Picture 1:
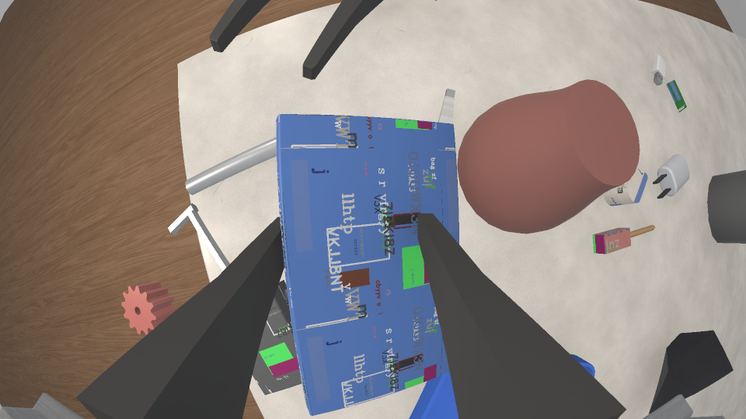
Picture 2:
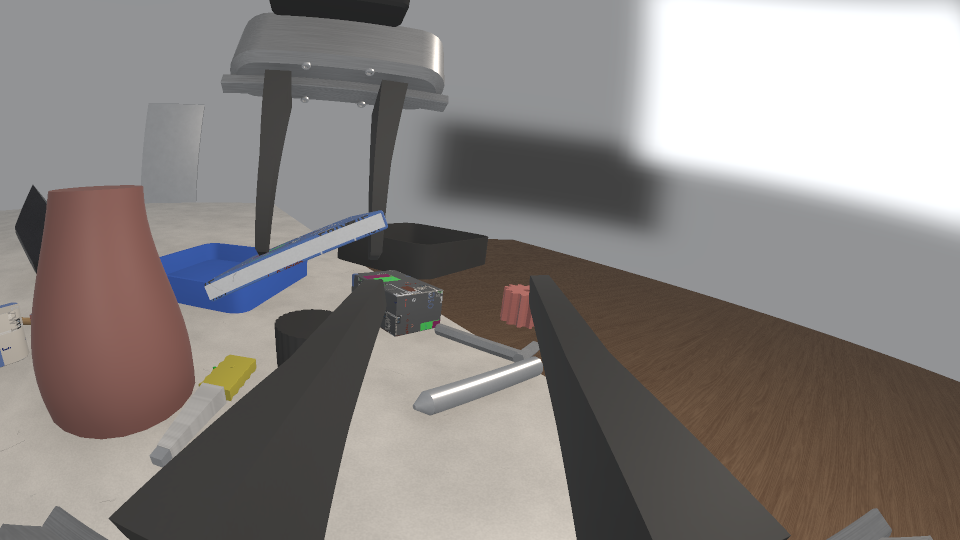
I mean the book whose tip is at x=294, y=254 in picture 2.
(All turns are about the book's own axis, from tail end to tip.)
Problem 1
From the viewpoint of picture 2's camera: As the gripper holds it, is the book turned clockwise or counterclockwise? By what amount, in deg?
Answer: counterclockwise, 24°
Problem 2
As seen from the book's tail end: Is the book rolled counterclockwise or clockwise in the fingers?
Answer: clockwise
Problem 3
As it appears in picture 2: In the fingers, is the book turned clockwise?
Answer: no
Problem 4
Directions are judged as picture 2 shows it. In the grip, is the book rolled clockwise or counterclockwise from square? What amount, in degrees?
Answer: counterclockwise, 24°
